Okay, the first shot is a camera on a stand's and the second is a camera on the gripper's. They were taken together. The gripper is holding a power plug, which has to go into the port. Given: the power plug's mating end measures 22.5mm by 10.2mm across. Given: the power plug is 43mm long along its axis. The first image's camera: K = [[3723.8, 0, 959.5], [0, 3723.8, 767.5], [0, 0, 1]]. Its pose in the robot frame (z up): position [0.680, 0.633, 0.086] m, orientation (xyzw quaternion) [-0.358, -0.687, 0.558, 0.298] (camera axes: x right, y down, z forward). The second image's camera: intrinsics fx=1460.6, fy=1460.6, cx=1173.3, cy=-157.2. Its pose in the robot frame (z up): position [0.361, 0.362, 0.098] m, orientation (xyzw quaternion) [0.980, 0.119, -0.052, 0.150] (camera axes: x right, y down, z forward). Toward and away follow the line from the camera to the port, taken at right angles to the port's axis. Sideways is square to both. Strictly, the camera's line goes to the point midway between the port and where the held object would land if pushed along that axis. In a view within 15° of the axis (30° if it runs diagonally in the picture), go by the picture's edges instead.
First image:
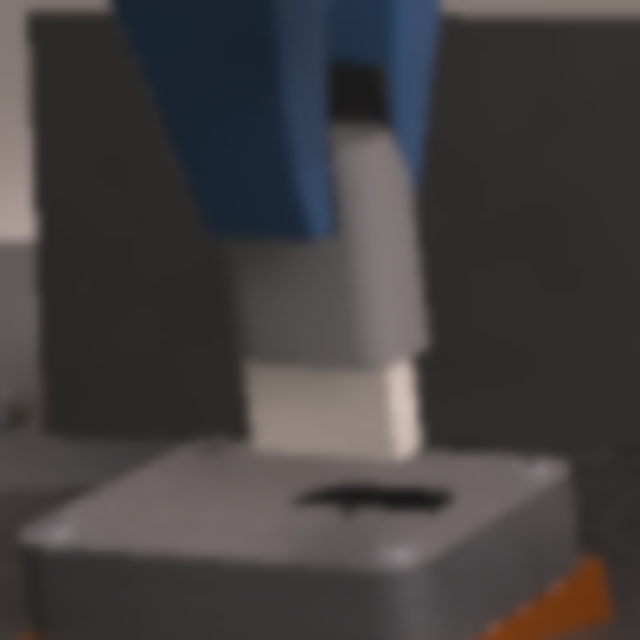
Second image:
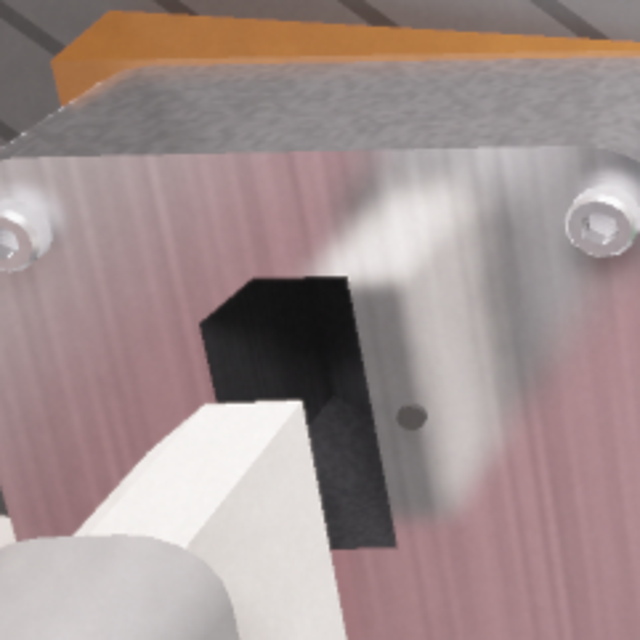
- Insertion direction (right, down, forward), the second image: [-0.04, -0.28, 0.96]
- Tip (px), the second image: [252, 545]
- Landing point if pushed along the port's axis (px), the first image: [350, 495]
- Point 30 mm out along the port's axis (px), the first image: [354, 284]
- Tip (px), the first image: [344, 445]
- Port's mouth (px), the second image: [296, 418]
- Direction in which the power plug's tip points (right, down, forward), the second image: [-0.07, -0.27, 0.96]
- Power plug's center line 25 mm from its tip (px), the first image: [323, 268]
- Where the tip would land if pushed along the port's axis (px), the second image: [308, 470]
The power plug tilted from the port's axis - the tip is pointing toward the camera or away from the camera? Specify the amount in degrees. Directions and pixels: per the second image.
Away, 2 degrees
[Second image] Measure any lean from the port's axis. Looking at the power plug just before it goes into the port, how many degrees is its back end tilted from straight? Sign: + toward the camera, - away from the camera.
+2°
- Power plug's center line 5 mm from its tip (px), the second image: [210, 601]
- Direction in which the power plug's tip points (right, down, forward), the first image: [0.05, 0.92, 0.39]
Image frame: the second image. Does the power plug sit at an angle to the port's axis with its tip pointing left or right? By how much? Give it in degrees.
Left, 1 degree
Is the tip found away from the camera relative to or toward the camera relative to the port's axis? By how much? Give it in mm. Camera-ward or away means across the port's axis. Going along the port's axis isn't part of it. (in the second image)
Away, 3.4 mm
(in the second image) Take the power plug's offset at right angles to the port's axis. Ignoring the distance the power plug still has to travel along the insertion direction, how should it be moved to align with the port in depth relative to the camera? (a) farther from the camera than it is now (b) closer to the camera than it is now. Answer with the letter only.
b
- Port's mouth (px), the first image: [379, 497]
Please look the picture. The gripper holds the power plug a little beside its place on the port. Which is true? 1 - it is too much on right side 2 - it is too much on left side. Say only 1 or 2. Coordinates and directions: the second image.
1
